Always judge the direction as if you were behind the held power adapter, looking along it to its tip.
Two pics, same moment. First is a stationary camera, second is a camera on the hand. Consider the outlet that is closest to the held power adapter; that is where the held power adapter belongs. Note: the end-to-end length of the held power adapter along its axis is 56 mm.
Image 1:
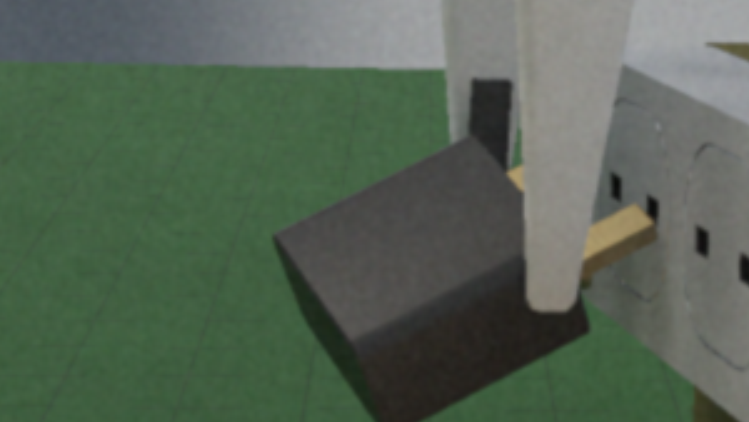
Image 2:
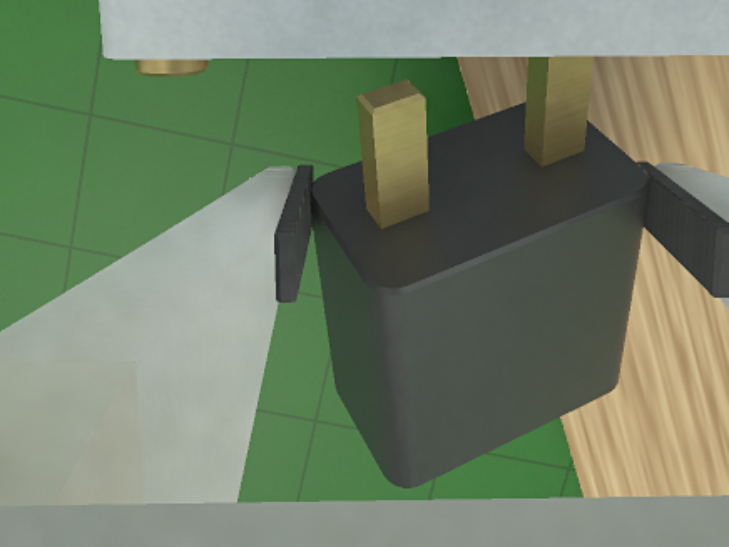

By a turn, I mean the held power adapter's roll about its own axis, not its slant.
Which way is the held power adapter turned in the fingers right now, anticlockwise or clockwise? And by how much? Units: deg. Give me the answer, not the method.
clockwise, 25.6°
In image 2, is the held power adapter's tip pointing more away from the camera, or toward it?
toward
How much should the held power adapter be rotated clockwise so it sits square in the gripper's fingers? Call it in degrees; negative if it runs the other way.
-25.6
